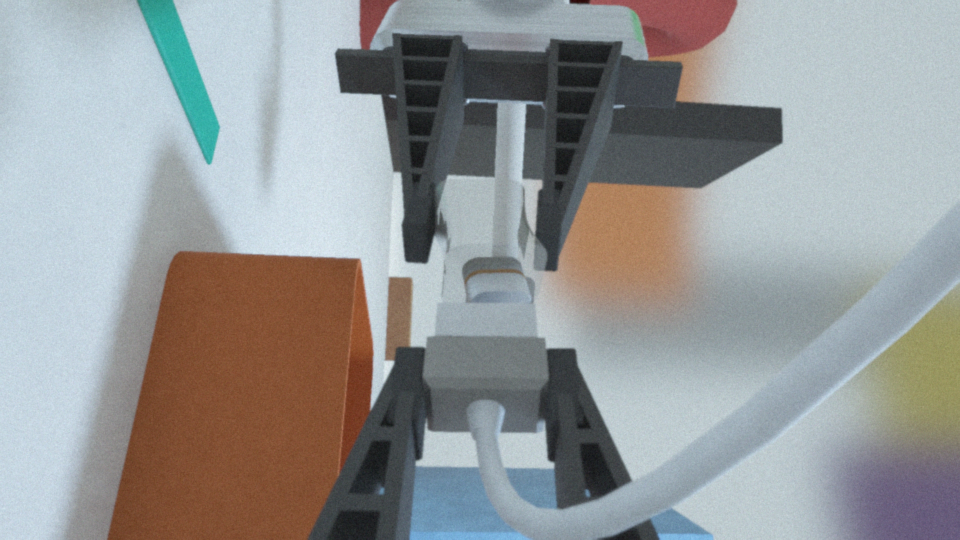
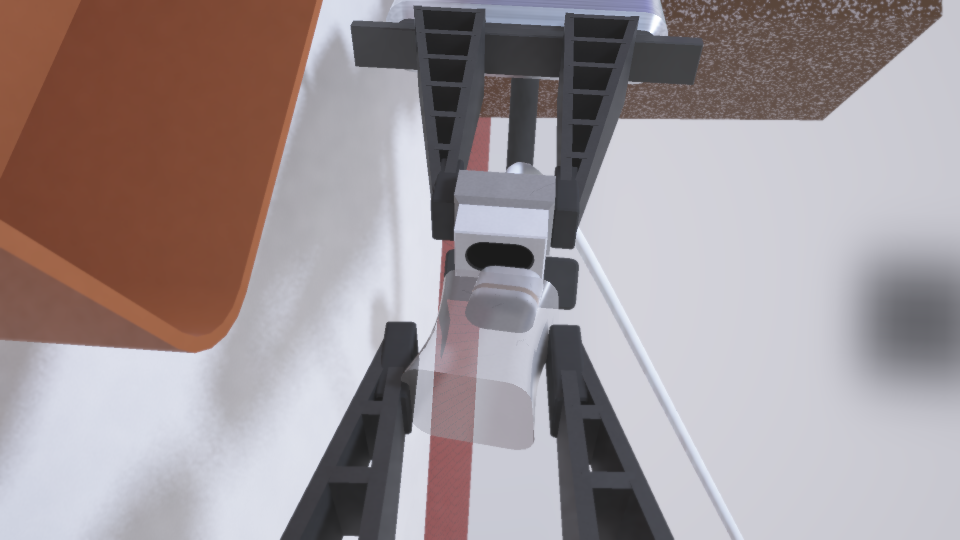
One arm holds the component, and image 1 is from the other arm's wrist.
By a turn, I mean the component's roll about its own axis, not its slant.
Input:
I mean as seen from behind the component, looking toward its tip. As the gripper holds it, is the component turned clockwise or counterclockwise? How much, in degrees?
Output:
counterclockwise, 6.0 degrees
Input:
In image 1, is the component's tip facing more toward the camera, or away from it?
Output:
toward
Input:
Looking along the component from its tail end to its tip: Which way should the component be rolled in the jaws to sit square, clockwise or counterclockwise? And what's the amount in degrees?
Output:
clockwise, 6.0 degrees
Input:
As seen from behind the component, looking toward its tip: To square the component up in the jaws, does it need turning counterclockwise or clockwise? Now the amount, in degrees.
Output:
clockwise, 6.0 degrees
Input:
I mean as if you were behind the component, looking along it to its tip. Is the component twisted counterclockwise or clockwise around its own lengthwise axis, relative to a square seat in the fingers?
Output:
counterclockwise
